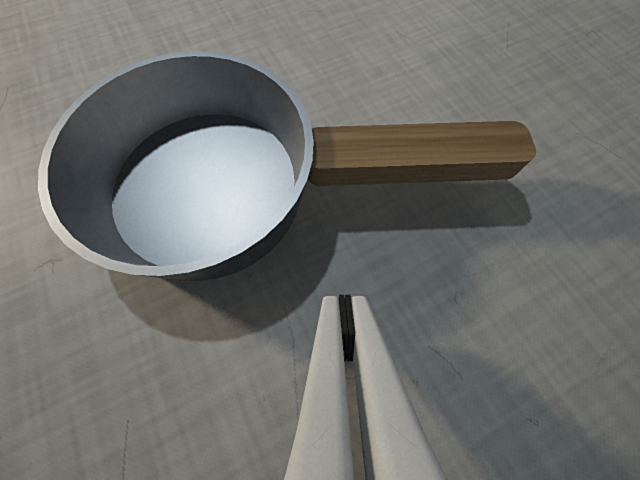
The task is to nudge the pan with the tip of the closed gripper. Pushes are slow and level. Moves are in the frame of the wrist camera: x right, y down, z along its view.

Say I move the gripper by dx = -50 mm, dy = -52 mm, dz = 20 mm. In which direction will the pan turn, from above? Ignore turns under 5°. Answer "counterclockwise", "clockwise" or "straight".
straight

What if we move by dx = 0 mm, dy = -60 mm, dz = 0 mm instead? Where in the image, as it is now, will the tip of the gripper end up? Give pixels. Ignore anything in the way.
[343, 157]

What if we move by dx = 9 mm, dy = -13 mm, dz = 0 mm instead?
[367, 274]

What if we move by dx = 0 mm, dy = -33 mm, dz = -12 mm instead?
[346, 223]
